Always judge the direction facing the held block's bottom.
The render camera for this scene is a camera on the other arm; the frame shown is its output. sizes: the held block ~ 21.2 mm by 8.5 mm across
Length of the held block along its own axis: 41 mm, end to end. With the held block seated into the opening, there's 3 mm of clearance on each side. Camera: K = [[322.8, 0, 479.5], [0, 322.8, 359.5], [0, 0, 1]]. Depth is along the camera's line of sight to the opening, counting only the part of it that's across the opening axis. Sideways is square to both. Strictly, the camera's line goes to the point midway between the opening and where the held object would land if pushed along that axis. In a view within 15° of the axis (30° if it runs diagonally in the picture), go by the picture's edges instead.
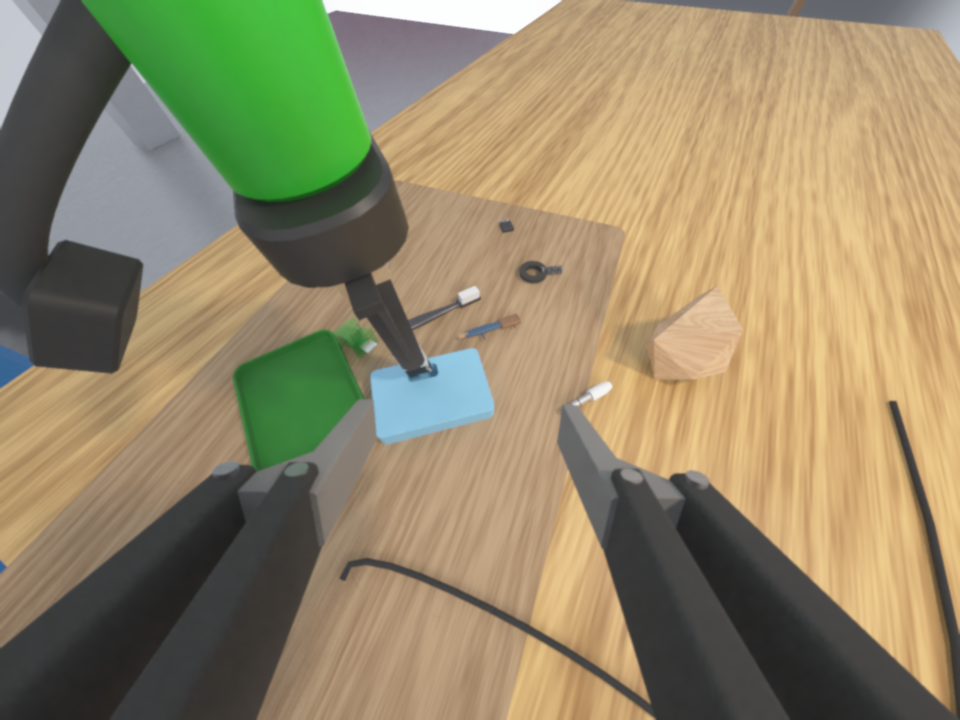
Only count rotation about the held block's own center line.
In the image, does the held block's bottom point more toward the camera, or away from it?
away

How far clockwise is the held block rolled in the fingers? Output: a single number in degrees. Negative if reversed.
-12

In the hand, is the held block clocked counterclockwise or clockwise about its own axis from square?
counterclockwise
